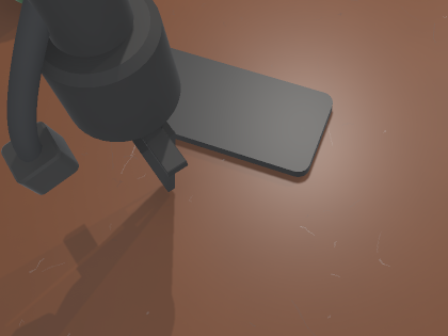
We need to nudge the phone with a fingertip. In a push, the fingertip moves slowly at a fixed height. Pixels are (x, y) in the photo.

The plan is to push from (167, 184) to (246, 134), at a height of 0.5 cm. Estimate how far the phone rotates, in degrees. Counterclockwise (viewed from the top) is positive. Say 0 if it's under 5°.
19

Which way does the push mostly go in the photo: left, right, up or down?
right
